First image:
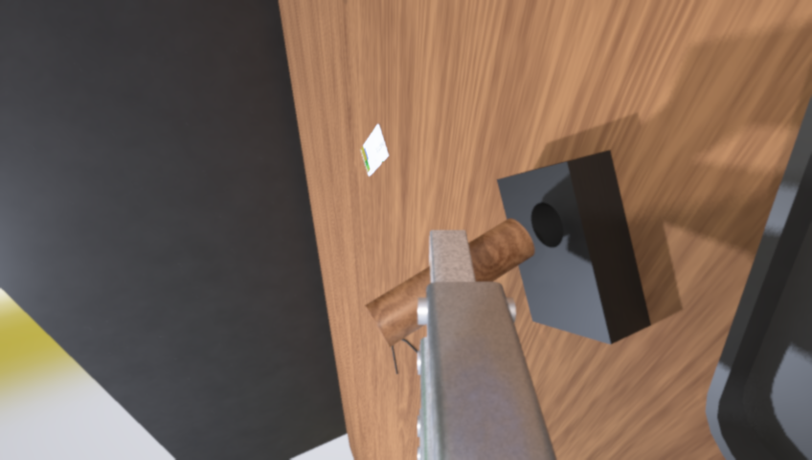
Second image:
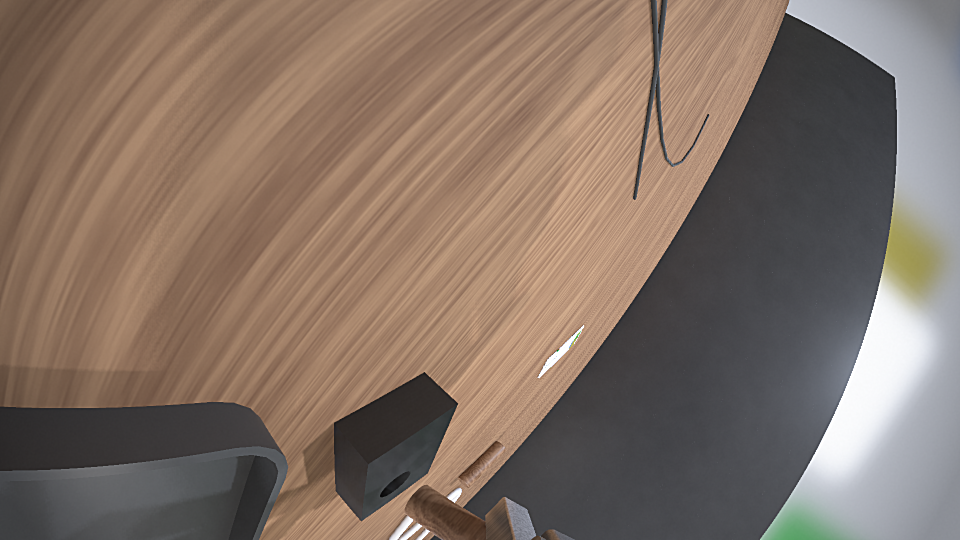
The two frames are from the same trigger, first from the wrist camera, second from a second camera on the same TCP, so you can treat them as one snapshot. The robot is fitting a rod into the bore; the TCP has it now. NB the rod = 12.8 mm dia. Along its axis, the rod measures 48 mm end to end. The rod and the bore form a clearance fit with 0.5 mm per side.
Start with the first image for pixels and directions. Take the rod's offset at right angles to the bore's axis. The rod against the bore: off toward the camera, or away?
away
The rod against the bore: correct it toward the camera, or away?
toward the camera
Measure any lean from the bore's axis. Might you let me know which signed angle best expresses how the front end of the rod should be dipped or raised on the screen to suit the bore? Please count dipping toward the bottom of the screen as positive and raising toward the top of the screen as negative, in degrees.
+12°
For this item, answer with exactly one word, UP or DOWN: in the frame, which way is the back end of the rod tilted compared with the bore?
DOWN
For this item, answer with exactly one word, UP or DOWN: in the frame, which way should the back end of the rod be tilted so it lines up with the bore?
UP
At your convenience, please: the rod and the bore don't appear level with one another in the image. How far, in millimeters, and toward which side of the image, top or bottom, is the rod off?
Toward the bottom, 1.0 mm
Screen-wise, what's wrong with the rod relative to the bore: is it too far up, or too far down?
It's too far down on the screen.
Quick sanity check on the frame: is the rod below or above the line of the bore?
Below
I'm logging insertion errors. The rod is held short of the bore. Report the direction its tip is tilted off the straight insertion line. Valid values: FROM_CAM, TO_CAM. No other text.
TO_CAM
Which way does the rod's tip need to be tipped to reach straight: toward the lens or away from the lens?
Away from the lens, by 8°.
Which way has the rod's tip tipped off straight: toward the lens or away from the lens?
Toward the lens, by 8°.
